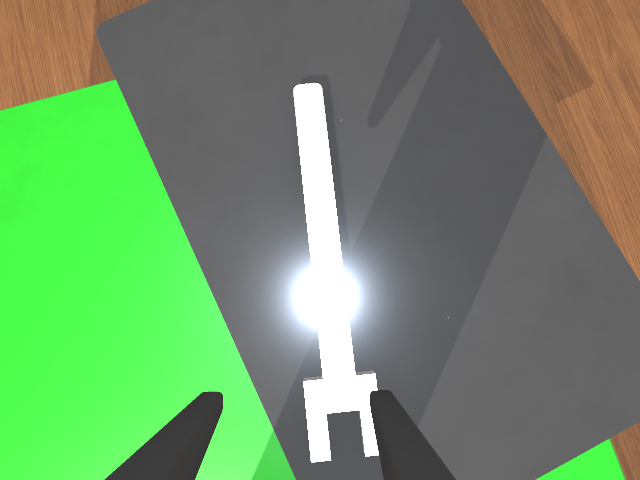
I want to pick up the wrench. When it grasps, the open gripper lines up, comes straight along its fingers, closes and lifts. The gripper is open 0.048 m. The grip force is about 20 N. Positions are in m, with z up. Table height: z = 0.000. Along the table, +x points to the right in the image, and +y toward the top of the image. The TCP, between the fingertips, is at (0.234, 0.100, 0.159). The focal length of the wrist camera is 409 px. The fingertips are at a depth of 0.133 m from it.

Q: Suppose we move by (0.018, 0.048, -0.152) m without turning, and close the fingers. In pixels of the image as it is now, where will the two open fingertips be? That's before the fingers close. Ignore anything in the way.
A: (304, 282) and (371, 281)

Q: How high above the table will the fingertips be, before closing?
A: 0.007 m

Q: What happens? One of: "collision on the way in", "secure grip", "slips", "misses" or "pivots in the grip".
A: secure grip

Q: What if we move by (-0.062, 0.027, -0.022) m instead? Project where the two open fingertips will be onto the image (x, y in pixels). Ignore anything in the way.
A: (81, 316) and (203, 315)

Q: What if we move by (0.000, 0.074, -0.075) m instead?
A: (262, 224) and (352, 223)
